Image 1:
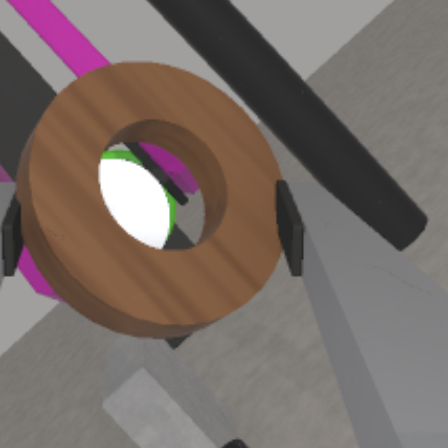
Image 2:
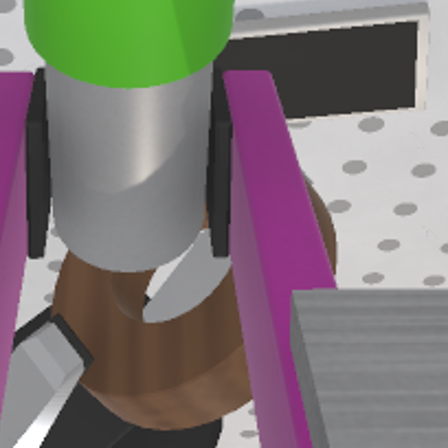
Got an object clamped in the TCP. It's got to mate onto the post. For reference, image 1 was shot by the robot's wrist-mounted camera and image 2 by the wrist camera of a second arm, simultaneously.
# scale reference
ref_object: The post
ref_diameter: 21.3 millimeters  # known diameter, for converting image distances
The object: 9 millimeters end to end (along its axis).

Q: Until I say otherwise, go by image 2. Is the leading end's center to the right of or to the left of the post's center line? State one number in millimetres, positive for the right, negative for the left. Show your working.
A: Leading end at (174, 254), post at (128, 209)
Gap along the axis ≈ 12.1 mm
Pushed straight on, it lands at (176, 199)
Its miss has a component of 47.2 px to the right
Scale that way ≈ 7.06 px/mm
Offset = 47.2 / 7.06 = 6.7 mm
=> 6.7
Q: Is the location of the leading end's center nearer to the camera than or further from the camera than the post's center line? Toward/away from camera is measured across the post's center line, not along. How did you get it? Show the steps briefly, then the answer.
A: Leading end at (174, 254), post at (128, 209)
Gap along the axis ≈ 12.1 mm
Pushed straight on, it lands at (176, 199)
Its miss has a component of 10.8 px further from the camera
Scale that way ≈ 5.53 px/mm
Offset = 10.8 / 5.53 = 2.0 mm
=> further
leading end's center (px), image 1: (144, 202)
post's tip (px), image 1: (111, 217)
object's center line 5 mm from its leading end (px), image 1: (155, 191)
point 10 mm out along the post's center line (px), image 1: (108, 221)
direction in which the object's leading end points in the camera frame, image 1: [-0.37, 0.51, 0.77]
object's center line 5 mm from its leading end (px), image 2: (191, 273)
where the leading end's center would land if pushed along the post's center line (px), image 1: (145, 199)
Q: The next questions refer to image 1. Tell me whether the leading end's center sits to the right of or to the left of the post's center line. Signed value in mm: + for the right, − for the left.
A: 6.1
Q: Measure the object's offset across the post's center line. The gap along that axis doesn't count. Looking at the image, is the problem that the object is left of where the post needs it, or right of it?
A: It's right of it.
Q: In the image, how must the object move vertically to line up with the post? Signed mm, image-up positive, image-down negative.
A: -3.3 mm
